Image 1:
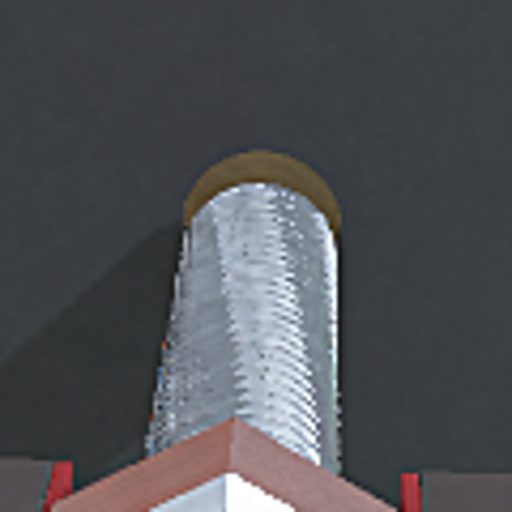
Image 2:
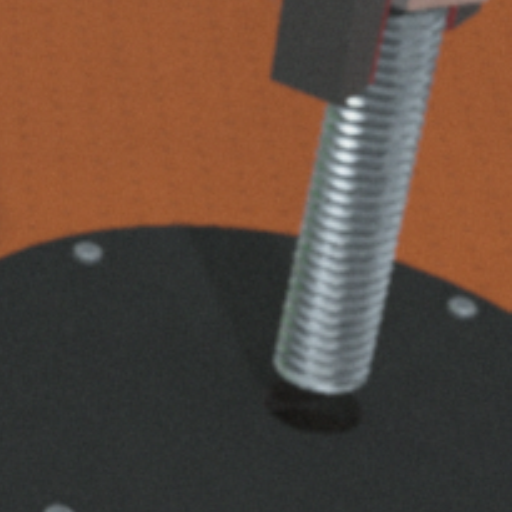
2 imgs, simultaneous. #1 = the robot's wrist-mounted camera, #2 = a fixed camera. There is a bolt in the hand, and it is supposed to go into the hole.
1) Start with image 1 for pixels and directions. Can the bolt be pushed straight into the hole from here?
Yes. It's lined up and straight, so slide it straight in.
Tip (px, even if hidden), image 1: (259, 253)
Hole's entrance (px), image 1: (261, 229)
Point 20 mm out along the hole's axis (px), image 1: (256, 293)
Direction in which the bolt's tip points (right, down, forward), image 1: [0.00, -0.34, 0.94]
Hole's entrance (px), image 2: (313, 406)
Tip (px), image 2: (319, 369)
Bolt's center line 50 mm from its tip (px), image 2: (374, 116)
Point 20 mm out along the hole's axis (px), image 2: (334, 308)
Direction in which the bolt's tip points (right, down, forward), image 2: [-0.03, 0.85, 0.52]
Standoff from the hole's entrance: 7.5 mm
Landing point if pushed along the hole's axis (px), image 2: (312, 405)
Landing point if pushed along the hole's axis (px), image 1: (261, 230)
